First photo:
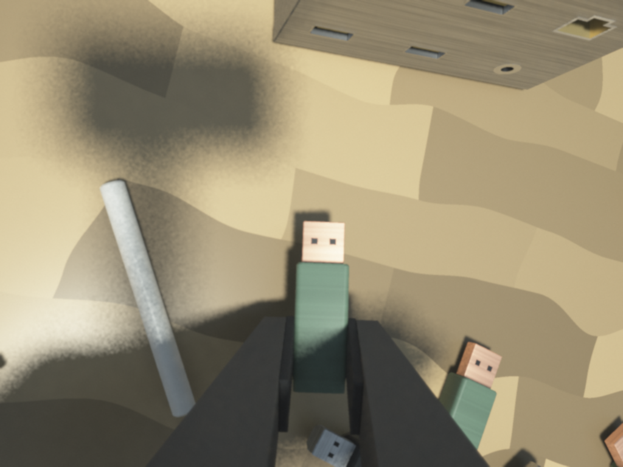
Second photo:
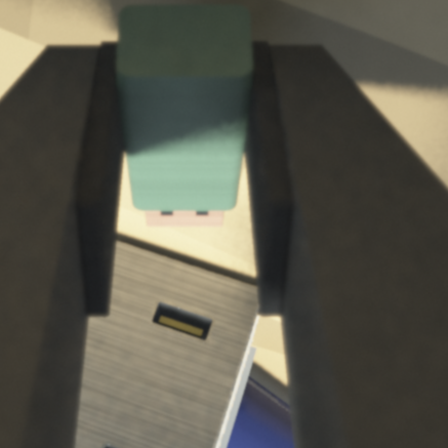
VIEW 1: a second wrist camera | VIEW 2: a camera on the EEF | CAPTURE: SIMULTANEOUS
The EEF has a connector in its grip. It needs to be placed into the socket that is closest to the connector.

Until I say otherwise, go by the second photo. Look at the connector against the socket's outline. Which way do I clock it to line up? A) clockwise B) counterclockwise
A
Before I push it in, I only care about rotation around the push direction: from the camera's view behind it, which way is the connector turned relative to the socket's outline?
Counterclockwise
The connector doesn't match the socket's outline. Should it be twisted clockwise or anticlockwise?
clockwise
